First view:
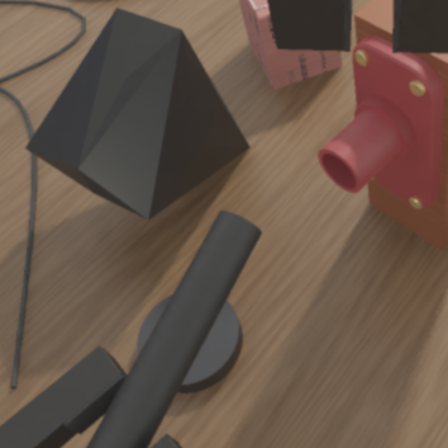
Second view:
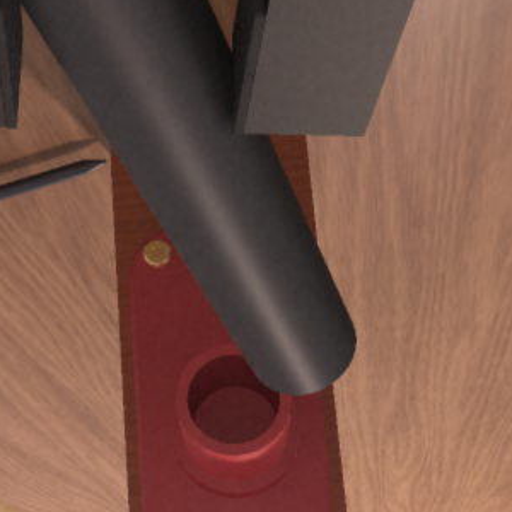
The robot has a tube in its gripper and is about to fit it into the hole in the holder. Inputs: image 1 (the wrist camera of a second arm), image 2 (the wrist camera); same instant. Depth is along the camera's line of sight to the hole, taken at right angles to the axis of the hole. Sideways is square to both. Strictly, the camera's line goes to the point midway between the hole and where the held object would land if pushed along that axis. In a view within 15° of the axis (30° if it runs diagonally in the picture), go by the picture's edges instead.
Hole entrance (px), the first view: (339, 171)
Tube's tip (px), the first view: (240, 222)
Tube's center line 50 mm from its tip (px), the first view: (149, 388)
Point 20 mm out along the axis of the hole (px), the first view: (294, 214)
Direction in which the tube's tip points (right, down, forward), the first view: [0.41, -0.83, 0.38]
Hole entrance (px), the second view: (233, 398)
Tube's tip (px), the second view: (301, 345)
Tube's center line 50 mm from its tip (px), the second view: (172, 105)
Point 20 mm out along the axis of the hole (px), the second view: (230, 361)
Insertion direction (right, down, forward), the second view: [0.12, 0.31, 0.94]
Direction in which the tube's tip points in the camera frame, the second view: [0.37, 0.46, 0.81]
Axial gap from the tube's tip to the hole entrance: 32.6 mm
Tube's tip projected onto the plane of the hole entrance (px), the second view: (294, 409)
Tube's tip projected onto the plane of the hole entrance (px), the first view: (316, 152)

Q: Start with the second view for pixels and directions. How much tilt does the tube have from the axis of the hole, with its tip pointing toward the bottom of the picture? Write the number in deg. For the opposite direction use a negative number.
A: 10

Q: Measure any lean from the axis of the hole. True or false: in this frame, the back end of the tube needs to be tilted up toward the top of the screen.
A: False

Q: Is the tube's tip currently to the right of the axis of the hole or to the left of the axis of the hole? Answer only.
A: Right

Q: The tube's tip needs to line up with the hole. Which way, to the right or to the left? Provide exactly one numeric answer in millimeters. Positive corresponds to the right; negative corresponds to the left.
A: -9.1

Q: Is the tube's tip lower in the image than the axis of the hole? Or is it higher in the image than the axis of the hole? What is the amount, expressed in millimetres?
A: Lower, 1.9 mm

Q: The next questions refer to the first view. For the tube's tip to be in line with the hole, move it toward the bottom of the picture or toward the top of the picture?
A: Down

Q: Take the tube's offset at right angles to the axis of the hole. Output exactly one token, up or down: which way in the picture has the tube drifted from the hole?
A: up

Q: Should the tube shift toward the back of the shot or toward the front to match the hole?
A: Toward the front

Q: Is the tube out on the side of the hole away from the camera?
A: Yes
